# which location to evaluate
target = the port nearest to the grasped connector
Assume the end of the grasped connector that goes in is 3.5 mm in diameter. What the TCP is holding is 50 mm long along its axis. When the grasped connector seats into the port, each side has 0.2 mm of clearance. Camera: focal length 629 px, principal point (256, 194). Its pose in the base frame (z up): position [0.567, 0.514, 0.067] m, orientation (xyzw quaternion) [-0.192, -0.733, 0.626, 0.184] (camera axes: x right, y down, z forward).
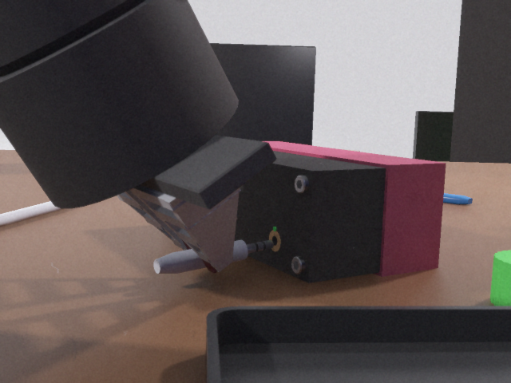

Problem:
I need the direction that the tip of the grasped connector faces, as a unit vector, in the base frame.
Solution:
[-1.00, -0.07, 0.05]
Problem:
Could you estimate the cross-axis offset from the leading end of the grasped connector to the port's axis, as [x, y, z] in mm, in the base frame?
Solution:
[0.0, -0.3, 1.1]
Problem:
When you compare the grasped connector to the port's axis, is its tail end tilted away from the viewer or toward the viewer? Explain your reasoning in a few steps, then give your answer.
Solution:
If it were straight, the grasped connector would be seen about 58° from end-on
It's seen about 55° from end-on
Its tail end leans 58 - 55 = 3° toward the viewer, so its tip points away from the viewer
Final answer: Toward
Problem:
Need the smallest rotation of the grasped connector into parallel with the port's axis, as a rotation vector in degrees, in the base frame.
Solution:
[0, -3, -4]
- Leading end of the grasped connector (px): (272, 244)
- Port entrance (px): (274, 240)
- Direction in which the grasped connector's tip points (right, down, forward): [0.82, -0.11, 0.56]
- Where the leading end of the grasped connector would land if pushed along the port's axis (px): (275, 243)
